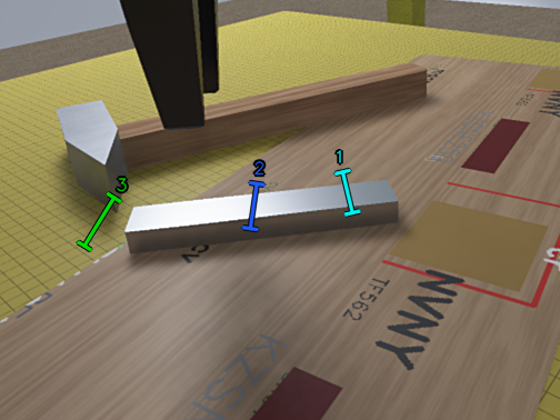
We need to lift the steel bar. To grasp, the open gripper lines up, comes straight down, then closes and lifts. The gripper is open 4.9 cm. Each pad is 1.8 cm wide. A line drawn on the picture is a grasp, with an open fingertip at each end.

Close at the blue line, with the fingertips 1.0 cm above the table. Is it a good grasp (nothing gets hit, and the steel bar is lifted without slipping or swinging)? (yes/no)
yes
